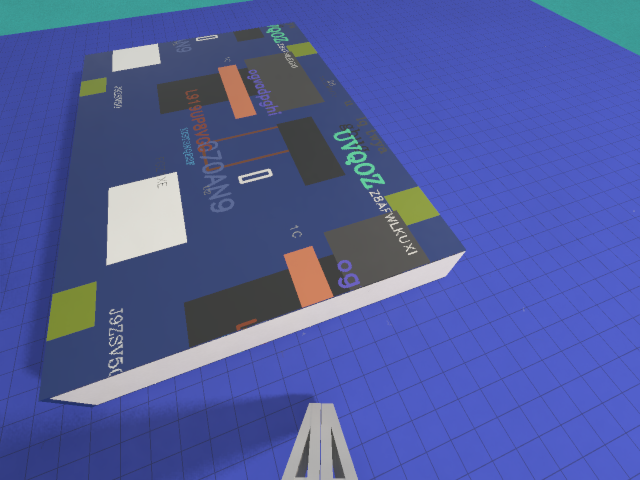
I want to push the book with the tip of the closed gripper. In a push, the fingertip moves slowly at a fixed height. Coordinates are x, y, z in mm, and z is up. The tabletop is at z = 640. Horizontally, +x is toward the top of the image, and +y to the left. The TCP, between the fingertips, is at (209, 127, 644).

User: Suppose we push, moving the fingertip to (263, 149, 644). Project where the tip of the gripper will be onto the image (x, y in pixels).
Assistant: (266, 259)

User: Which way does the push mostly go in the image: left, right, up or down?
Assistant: up

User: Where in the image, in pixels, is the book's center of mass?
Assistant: (229, 144)

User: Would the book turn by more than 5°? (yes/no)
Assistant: no
